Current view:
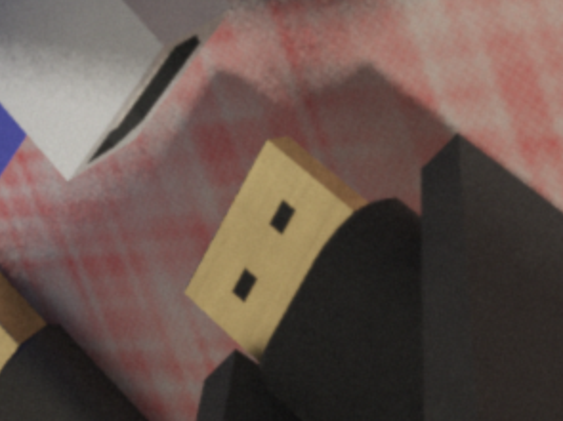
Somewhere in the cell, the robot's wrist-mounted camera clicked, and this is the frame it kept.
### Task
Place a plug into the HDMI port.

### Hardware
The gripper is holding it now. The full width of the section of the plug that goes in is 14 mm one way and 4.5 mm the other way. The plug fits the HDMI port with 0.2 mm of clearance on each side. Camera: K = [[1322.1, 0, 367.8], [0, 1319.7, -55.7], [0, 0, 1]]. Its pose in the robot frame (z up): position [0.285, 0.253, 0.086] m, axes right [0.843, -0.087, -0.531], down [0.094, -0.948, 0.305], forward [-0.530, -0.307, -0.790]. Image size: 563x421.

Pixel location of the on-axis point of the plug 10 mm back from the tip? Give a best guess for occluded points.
(336, 295)
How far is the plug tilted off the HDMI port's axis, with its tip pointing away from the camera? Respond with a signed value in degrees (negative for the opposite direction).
18
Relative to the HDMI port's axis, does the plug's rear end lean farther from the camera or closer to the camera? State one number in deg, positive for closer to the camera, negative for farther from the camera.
18
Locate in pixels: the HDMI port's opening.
(148, 96)
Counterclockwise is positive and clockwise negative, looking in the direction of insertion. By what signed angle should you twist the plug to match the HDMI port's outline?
+18°
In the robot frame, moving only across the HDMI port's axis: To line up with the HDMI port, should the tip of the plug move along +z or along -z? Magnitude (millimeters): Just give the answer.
3.8 mm +z
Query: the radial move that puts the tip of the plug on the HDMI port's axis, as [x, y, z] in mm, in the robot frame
[3.4, 3.7, 3.8]
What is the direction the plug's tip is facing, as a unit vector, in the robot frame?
[-0.90, 0.42, -0.11]
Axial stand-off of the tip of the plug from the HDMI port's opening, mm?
10.0 mm
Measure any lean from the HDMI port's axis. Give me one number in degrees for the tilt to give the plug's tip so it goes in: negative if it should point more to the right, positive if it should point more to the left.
-7°
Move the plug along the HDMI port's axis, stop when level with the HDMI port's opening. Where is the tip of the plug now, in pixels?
(154, 113)
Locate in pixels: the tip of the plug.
(240, 211)
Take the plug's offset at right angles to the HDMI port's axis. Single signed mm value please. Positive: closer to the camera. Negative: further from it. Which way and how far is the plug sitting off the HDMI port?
-6.3
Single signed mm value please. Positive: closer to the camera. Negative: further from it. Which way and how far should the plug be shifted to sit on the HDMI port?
6.3
